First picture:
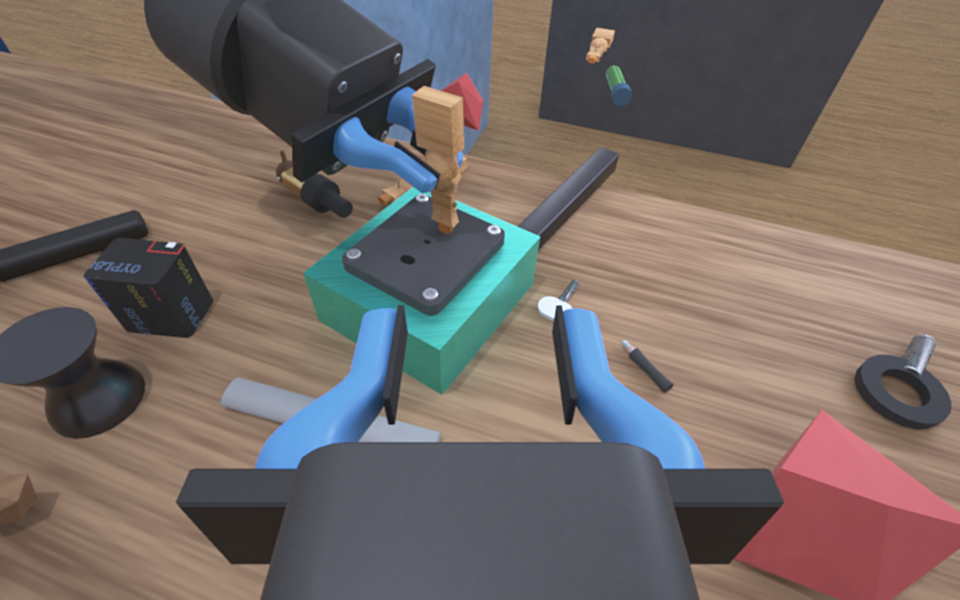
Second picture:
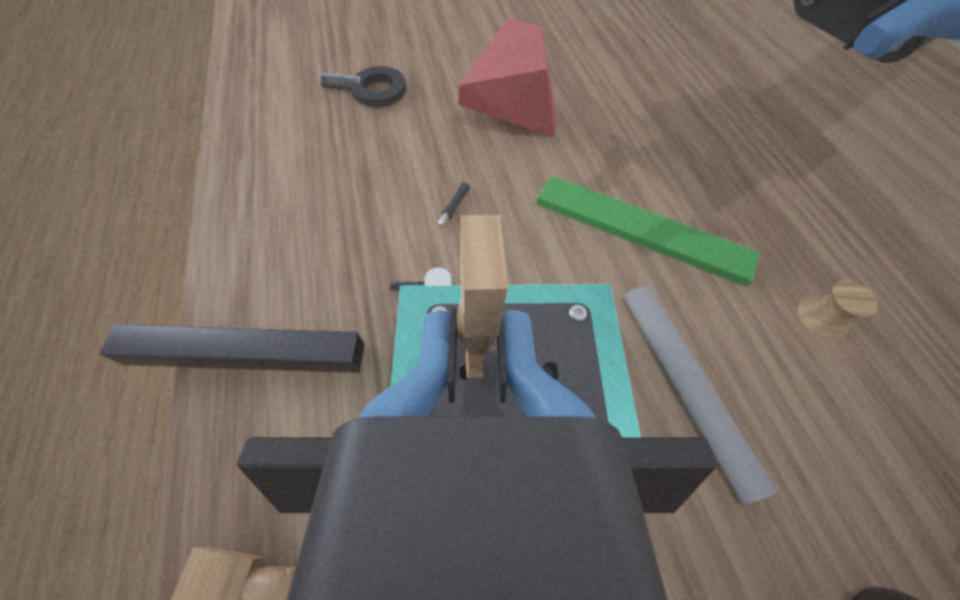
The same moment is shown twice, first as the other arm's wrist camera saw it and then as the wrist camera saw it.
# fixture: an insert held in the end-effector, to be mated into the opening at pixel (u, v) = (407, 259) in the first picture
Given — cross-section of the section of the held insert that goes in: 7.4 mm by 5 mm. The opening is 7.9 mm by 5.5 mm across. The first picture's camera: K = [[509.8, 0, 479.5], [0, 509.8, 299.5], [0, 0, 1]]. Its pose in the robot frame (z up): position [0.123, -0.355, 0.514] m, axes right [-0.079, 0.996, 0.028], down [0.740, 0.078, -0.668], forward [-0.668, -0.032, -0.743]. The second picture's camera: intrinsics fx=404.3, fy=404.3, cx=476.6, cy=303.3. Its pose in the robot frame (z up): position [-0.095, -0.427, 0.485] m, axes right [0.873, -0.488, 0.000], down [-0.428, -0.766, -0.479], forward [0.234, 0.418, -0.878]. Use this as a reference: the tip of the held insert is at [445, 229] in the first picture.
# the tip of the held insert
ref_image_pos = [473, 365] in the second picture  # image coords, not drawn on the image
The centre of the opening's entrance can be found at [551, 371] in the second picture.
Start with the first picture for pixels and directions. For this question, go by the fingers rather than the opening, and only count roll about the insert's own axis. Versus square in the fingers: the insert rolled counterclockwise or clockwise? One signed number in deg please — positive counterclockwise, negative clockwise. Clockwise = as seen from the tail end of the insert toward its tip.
3
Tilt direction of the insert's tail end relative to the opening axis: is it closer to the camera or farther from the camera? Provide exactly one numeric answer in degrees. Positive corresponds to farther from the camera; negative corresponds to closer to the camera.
-1
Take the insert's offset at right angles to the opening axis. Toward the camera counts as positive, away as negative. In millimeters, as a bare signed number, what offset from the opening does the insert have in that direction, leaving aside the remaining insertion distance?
-20
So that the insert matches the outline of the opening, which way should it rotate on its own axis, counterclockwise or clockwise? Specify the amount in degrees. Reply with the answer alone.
clockwise, 3°
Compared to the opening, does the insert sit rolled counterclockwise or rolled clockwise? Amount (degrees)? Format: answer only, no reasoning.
counterclockwise, 3°
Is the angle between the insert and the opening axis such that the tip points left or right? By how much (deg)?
right, 2°
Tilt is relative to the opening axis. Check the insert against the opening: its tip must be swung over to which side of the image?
Left
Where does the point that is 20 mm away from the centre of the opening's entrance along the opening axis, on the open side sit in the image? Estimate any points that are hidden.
[404, 226]
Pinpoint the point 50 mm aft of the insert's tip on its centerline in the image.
[440, 141]
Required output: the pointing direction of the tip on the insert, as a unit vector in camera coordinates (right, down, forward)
[0.00, 0.65, 0.76]
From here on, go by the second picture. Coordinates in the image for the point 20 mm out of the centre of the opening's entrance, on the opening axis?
[561, 350]
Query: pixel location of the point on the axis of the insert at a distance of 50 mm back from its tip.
[479, 297]
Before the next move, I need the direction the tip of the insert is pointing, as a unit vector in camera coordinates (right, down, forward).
[-0.04, 0.47, 0.88]
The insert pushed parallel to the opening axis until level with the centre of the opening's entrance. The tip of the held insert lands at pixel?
[473, 366]
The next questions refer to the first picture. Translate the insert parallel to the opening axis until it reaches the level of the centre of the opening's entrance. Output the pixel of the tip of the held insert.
[445, 230]
